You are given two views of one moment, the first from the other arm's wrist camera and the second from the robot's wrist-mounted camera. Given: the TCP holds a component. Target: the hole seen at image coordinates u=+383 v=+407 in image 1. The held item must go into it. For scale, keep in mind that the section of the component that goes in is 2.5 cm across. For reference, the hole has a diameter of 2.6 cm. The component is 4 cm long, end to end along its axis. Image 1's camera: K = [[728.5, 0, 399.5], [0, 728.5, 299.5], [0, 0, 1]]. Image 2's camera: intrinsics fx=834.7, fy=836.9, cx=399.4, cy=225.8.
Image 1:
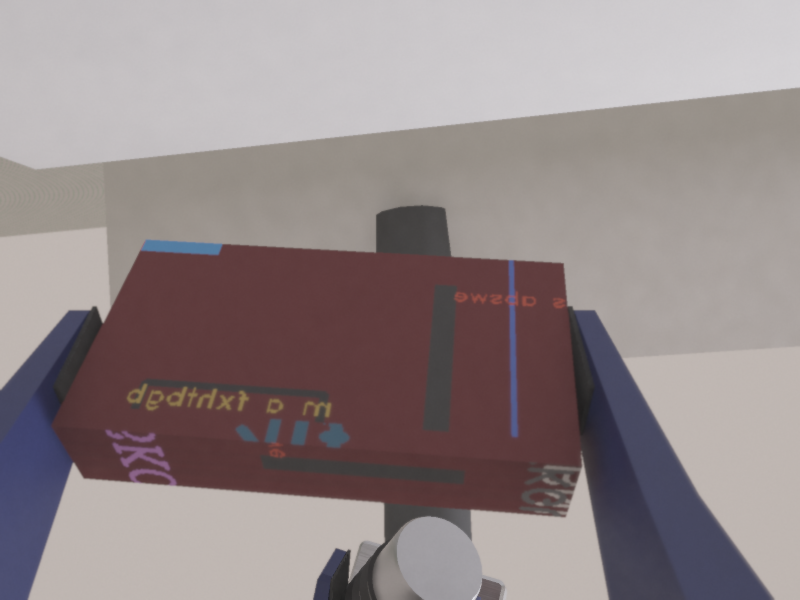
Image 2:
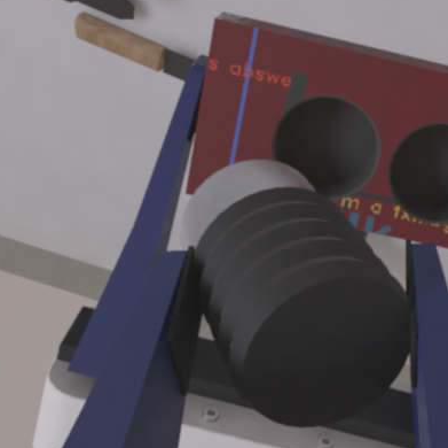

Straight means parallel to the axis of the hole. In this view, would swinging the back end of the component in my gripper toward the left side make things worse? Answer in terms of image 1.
Yes
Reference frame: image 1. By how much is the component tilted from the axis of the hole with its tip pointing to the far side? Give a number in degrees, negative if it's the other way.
4
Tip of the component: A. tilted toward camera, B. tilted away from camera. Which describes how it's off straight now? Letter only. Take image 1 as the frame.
B
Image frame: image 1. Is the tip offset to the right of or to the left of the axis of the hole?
Right
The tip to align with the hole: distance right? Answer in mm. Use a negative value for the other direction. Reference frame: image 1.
-13
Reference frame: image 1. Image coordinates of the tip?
[440, 560]
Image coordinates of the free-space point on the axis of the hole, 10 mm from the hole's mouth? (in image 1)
[385, 437]
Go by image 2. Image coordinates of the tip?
[250, 221]
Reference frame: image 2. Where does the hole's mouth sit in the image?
[326, 149]
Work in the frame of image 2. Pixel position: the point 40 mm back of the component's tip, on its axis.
[330, 354]
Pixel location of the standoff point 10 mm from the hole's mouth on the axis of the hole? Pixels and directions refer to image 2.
[325, 159]
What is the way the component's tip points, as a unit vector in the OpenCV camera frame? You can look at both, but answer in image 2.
[-0.42, -0.47, 0.78]
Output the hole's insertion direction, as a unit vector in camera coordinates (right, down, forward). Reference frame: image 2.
[-0.06, -0.34, 0.94]
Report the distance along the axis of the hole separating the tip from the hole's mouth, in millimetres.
65 mm
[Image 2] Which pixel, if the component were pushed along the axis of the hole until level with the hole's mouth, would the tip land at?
[278, 134]
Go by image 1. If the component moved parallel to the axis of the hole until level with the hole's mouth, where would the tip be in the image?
[450, 408]
